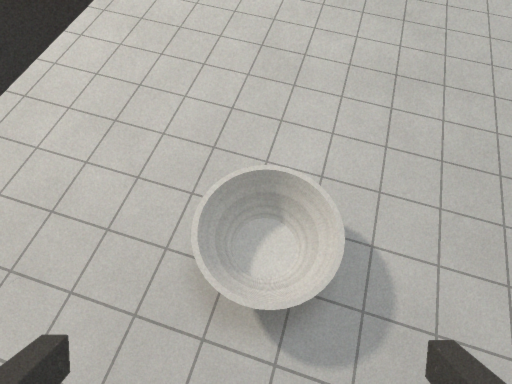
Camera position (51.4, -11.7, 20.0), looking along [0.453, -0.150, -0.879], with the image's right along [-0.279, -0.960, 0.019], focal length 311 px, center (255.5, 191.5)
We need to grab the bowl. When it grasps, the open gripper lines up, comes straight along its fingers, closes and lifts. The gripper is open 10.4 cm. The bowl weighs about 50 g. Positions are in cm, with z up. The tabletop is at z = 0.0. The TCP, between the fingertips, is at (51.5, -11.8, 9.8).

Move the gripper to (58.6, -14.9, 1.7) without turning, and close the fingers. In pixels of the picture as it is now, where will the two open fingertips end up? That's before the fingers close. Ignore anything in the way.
(184, 220) and (347, 223)

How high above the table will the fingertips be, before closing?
1.7 cm

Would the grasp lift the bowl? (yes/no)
yes
